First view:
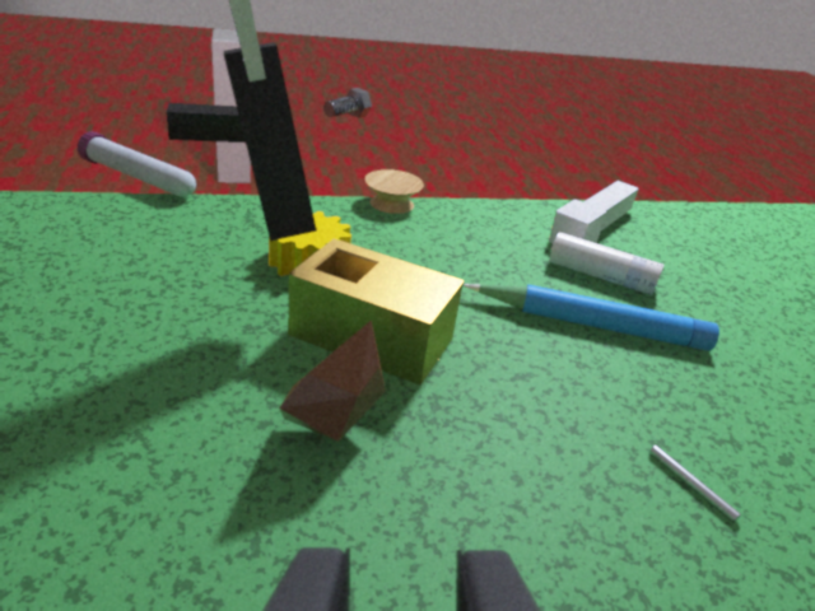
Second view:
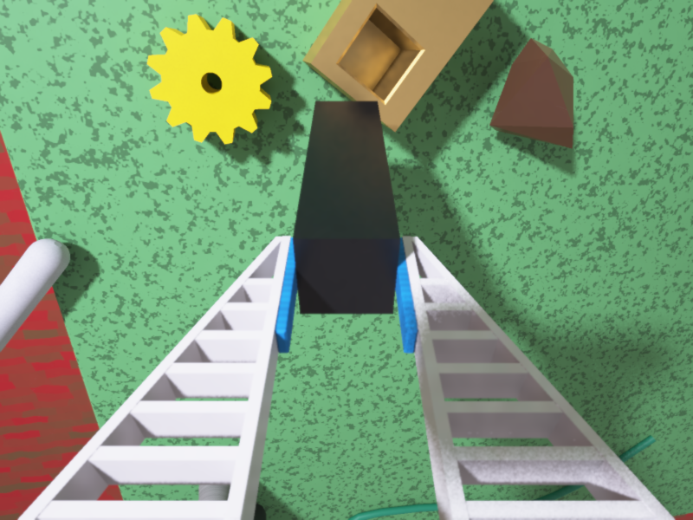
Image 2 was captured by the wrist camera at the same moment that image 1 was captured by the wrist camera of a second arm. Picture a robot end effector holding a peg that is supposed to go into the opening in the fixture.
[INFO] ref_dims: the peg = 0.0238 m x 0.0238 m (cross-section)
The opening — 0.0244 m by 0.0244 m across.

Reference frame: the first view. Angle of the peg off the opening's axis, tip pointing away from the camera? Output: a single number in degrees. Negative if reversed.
-8
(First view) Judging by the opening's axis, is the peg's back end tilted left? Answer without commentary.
Yes
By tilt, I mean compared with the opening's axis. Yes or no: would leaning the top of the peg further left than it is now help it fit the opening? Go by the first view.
no
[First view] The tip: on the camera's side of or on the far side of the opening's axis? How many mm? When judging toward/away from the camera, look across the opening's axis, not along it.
Far side, 12.5 mm
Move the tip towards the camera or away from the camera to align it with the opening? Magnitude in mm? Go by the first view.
Towards, 12.5 mm
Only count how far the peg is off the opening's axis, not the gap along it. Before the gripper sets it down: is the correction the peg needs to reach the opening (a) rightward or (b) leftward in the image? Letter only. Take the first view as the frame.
a
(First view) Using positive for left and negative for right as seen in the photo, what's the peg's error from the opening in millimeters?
+28.7 mm
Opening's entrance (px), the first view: x=345, y=264
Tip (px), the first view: x=291, y=229
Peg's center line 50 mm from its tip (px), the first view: x=269, y=132
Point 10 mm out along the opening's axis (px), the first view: x=347, y=248
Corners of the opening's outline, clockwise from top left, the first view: x=313, y=267, x=336, y=248, x=377, y=262, x=355, y=282
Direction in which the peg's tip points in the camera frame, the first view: [0.14, 0.88, 0.45]
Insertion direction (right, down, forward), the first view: [-0.11, 0.83, 0.55]
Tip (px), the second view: x=346, y=131
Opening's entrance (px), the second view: x=381, y=56
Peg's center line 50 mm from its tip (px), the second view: x=346, y=195
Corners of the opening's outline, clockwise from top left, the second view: x=376, y=7, x=422, y=50, x=384, y=101, x=339, y=63
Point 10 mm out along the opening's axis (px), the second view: x=387, y=57
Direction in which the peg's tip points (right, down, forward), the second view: [0.00, -0.63, 0.77]
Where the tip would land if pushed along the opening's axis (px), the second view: x=341, y=126
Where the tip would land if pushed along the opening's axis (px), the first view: x=291, y=249
